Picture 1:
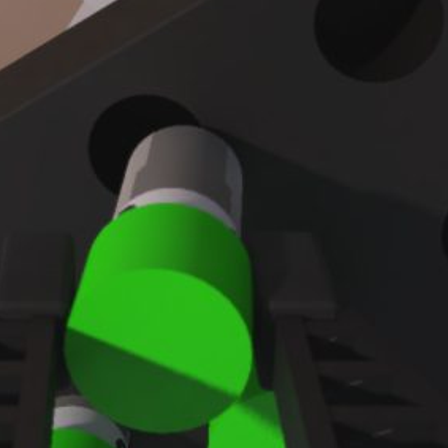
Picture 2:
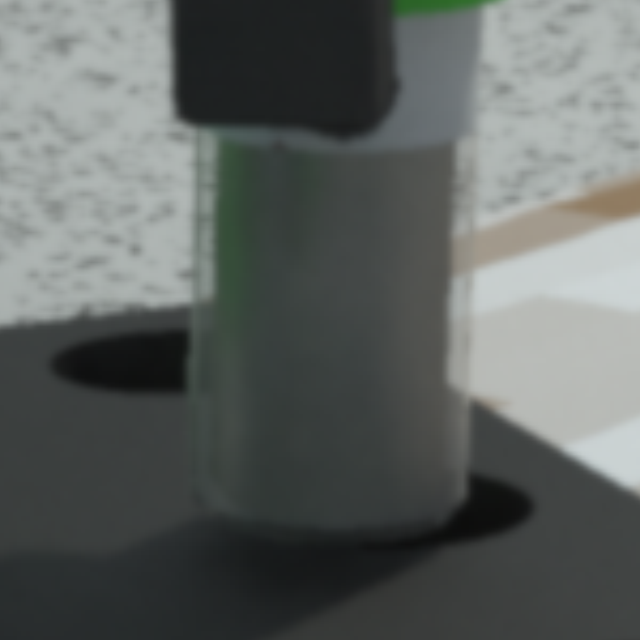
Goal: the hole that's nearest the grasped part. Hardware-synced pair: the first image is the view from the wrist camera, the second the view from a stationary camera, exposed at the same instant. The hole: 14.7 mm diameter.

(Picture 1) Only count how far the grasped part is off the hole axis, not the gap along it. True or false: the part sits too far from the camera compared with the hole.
True
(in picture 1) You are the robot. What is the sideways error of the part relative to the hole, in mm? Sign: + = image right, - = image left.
+4.9 mm
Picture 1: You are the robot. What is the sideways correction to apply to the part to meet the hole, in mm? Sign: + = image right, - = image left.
-4.9 mm
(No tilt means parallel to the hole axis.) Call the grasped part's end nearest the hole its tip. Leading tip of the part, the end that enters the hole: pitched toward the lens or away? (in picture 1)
Away
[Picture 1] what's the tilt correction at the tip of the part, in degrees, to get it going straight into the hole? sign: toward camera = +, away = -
+2°
